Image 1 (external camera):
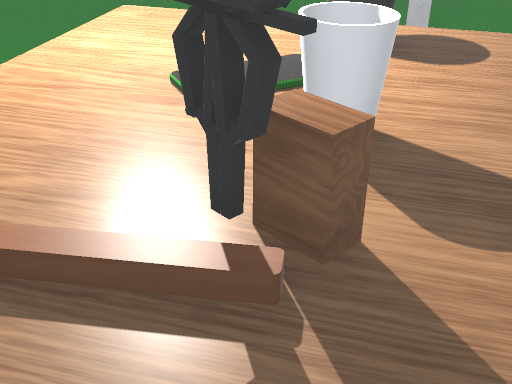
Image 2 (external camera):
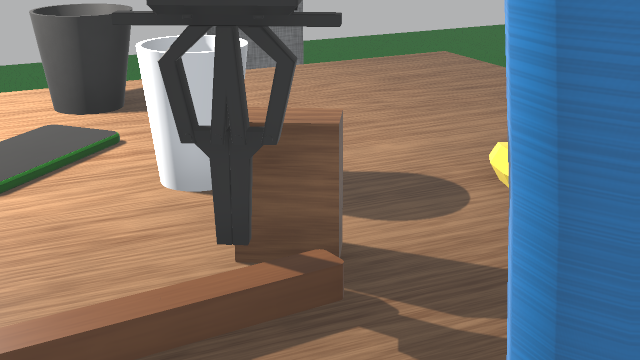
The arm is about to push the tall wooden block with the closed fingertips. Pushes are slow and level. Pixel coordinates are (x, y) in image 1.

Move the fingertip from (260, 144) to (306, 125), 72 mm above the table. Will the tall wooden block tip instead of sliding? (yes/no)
yes
